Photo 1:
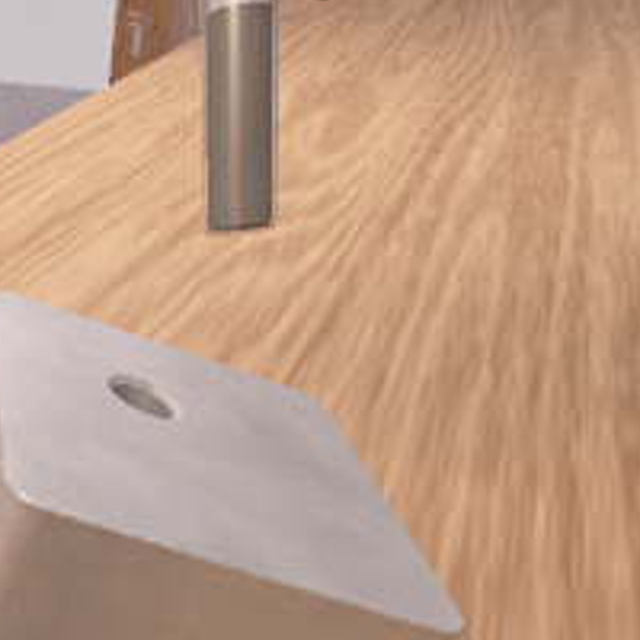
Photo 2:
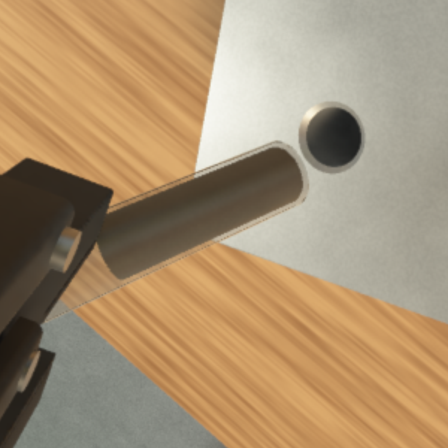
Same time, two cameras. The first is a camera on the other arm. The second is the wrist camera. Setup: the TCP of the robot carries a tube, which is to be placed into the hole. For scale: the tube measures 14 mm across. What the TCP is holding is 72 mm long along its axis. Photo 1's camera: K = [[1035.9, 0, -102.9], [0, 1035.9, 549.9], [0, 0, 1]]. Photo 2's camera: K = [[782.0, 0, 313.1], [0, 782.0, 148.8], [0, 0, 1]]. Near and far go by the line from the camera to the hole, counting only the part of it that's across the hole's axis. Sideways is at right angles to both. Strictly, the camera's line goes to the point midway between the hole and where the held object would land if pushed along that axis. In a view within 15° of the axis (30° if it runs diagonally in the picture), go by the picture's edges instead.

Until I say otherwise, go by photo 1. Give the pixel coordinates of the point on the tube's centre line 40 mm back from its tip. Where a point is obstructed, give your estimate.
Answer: (238, 13)
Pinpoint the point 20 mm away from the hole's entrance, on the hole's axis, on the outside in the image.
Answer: (186, 317)
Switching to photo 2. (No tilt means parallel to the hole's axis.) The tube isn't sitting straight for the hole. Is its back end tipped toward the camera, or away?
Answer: Away
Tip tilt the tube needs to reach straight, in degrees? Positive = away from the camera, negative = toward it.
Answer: +31°
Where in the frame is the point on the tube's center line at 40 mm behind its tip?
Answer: (110, 248)
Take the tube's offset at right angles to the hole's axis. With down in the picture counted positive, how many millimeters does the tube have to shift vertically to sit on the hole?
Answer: -6 mm
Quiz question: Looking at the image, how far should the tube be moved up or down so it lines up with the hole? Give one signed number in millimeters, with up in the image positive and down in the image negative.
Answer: +6 mm
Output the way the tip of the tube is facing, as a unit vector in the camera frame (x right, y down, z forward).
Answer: [0.77, -0.32, 0.55]
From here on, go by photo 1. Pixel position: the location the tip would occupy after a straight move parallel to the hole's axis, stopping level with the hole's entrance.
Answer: (144, 413)
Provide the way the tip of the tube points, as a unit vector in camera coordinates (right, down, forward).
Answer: [0.07, 0.98, 0.20]
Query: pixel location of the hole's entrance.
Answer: (145, 396)
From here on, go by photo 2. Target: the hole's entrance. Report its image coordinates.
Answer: (331, 137)
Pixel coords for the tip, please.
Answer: (289, 171)
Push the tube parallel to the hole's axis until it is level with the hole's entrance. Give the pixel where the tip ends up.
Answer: (363, 154)
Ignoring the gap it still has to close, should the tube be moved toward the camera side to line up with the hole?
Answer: No
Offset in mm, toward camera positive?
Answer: 8 mm
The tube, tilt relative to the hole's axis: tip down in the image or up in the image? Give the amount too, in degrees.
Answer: Up, 10 degrees
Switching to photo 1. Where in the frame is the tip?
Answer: (239, 232)
